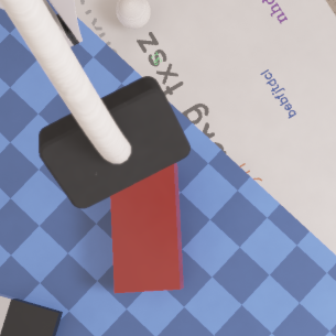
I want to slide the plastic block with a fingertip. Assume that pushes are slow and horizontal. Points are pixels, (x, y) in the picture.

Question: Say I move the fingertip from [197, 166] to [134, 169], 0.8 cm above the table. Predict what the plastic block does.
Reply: It slides, and turns counterclockwise by about 30° (seen from above).
